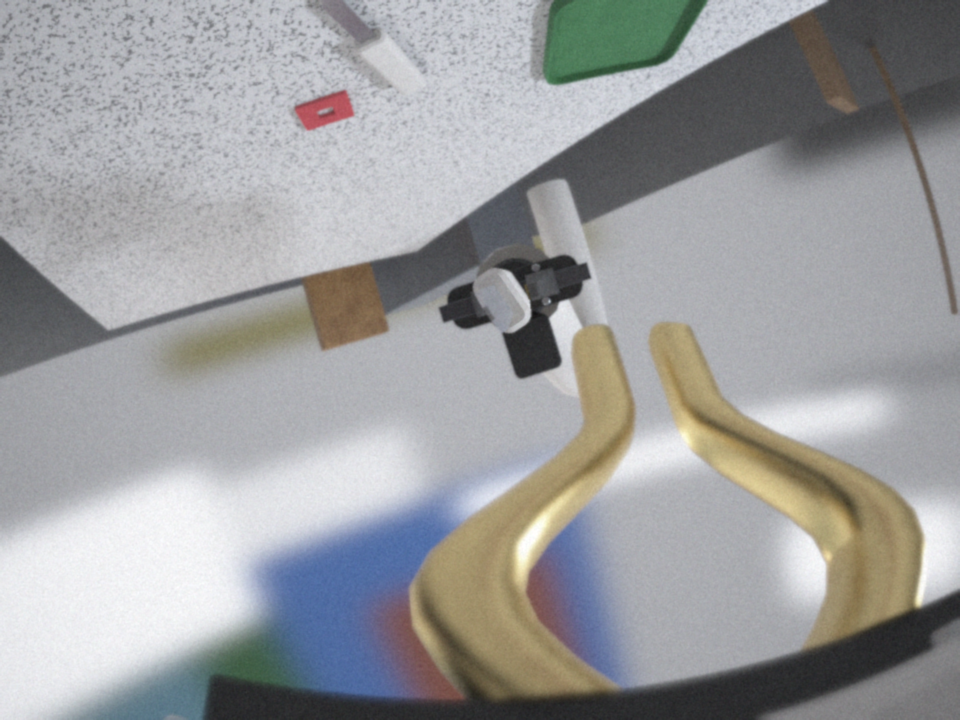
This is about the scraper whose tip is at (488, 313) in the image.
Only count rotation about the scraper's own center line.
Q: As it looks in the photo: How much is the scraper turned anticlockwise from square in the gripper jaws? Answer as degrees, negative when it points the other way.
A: 18
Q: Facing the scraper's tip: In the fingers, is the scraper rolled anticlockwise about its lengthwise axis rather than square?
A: Yes
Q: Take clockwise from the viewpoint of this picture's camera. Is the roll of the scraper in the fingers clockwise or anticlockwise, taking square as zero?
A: Anticlockwise
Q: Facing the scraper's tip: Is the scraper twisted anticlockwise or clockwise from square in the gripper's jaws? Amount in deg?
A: Anticlockwise, 18°
